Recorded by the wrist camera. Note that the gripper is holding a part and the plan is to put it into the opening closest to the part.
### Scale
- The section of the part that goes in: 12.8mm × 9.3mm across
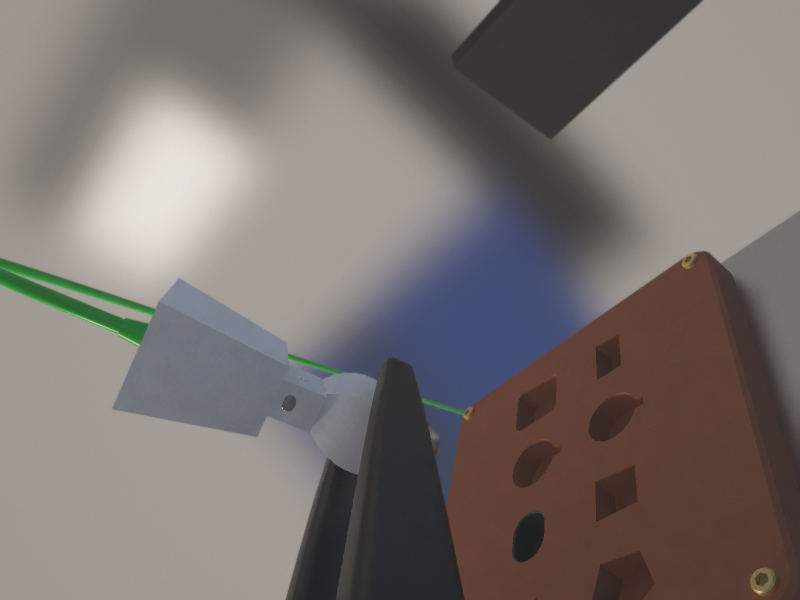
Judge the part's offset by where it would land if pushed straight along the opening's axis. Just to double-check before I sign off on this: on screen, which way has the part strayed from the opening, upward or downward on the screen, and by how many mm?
Upward, 3.0 mm
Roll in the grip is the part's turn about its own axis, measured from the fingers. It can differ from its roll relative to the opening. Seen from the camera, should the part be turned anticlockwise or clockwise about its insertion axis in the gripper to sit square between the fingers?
Clockwise
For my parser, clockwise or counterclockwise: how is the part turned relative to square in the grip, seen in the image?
counterclockwise
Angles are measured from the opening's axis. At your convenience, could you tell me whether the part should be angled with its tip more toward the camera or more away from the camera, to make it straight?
Away
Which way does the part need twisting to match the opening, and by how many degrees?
Clockwise, 34°
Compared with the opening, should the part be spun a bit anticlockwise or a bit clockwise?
clockwise
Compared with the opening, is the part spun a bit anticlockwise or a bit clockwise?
anticlockwise
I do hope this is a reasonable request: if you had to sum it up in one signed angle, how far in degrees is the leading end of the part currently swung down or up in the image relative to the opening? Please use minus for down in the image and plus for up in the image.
+13°
